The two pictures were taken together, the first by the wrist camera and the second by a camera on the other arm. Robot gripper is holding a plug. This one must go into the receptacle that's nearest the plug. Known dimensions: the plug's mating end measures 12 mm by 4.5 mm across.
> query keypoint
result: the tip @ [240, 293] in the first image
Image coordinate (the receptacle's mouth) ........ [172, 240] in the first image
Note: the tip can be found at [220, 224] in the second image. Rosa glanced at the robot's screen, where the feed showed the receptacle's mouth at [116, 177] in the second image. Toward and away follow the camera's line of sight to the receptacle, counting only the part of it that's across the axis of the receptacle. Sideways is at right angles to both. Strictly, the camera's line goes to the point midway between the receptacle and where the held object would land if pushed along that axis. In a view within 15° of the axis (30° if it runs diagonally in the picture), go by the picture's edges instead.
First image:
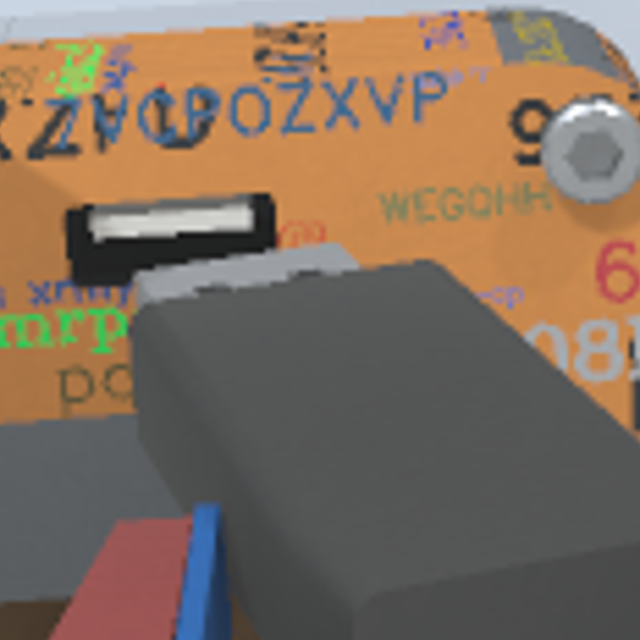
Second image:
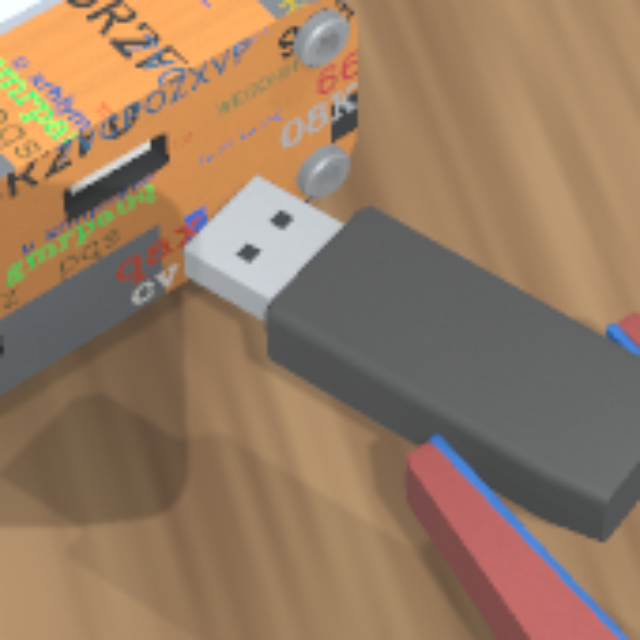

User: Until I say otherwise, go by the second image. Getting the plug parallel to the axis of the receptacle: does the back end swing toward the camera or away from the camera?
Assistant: toward

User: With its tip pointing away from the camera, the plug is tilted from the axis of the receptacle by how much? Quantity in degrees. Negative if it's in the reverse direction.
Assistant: -5

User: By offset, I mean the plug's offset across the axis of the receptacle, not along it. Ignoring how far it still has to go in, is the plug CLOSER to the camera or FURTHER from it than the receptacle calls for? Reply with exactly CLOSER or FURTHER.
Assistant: FURTHER

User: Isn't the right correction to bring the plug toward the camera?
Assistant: Yes

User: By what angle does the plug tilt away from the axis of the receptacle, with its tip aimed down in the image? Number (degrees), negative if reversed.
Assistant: 13

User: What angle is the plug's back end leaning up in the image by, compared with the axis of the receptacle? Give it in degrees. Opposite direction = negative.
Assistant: 13

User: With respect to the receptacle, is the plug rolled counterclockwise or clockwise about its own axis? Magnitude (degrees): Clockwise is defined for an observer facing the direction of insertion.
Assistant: 0 degrees

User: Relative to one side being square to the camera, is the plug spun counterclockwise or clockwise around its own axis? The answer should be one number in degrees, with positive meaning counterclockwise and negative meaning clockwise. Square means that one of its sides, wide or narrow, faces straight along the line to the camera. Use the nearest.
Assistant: -32
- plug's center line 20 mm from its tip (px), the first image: [334, 403]
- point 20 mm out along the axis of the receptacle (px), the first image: [159, 351]
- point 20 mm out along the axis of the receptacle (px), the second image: [239, 298]
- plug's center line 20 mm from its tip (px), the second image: [382, 317]
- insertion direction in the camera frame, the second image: [-0.68, -0.62, 0.39]
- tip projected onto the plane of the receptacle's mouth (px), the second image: [150, 156]
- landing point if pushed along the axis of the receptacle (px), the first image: [242, 233]
